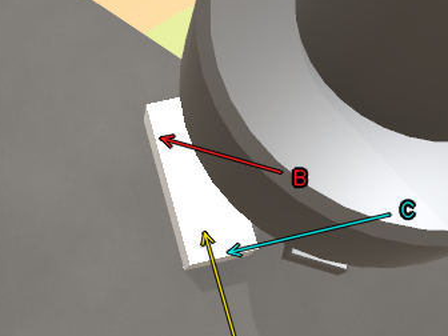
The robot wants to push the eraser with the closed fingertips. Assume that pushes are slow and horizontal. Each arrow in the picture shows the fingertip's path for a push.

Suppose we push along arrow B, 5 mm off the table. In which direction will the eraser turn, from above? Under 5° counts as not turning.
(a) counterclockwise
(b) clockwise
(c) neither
a
